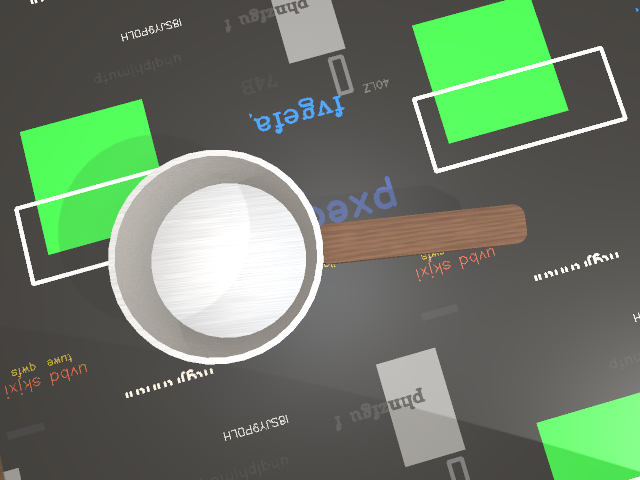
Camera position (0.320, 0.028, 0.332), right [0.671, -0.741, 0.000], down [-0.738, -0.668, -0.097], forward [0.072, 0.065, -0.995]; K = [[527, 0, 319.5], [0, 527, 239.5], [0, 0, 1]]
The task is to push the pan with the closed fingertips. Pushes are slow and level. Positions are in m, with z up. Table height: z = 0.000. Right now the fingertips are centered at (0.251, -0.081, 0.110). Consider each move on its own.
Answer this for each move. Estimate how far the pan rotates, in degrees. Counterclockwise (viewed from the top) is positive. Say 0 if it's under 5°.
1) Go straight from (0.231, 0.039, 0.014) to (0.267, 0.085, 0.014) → -16
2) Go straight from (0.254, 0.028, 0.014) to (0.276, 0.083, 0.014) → -23
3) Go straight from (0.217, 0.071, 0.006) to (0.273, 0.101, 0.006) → -12
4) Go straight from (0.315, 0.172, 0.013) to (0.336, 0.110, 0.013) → -20
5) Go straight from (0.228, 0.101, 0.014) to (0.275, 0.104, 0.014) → -9
